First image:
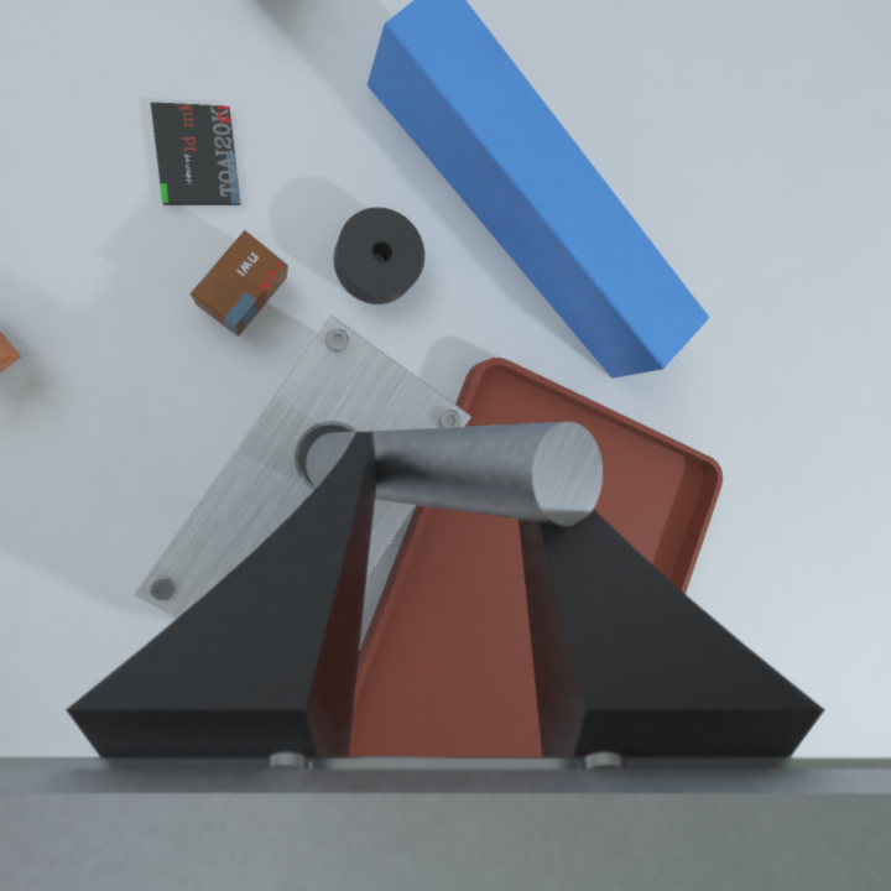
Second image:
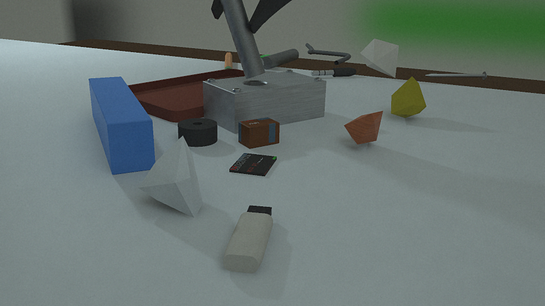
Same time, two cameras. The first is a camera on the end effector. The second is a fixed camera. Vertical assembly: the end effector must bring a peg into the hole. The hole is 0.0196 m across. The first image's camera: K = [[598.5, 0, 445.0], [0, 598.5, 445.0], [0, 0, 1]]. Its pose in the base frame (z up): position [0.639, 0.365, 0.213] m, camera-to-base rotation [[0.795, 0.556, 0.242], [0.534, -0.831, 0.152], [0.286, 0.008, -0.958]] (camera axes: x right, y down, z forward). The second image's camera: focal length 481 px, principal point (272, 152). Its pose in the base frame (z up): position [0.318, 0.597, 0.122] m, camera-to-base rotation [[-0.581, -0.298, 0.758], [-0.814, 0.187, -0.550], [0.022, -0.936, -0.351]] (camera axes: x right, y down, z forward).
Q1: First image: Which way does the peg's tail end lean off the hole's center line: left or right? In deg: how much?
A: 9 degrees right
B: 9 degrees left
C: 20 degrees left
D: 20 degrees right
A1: D
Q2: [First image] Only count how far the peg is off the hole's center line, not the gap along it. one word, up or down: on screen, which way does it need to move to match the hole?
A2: up
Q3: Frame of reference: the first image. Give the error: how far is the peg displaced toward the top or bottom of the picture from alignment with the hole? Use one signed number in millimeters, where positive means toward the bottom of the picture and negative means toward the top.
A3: +1 mm
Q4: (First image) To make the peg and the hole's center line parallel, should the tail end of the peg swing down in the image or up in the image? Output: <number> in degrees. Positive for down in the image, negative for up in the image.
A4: 1
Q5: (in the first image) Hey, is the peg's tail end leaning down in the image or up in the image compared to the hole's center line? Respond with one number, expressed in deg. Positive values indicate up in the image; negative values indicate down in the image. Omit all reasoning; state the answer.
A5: 1
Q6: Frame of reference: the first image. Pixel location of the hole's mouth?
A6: (332, 457)
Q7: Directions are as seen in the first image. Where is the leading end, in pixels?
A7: (334, 463)
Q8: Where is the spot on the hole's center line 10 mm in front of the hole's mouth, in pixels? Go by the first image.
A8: (336, 458)
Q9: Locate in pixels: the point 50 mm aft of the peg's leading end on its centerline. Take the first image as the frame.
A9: (437, 467)
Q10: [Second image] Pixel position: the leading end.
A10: (255, 75)
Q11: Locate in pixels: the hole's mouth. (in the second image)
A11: (255, 83)
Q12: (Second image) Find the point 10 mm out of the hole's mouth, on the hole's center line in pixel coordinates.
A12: (255, 71)
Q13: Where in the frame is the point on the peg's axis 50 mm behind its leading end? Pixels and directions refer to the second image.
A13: (236, 17)
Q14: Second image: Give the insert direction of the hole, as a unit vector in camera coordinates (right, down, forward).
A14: [-0.02, 0.94, 0.35]
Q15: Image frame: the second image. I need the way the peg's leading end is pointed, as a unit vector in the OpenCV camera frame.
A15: [0.31, 0.92, 0.23]
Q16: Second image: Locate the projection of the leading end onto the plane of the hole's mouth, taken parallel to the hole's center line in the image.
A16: (255, 82)
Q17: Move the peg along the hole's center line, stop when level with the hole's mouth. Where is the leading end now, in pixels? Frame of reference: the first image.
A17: (332, 462)
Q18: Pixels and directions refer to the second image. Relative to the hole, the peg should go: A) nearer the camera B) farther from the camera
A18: A
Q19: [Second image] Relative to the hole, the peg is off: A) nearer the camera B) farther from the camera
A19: B
